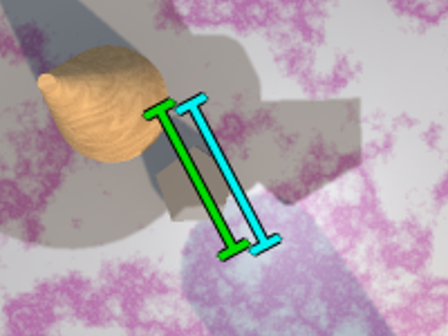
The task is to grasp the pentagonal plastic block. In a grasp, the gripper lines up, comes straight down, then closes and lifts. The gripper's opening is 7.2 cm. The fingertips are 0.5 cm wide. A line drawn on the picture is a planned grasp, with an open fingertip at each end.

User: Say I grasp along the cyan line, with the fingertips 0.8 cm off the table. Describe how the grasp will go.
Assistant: A finger catches its edge, and pushes it aside.
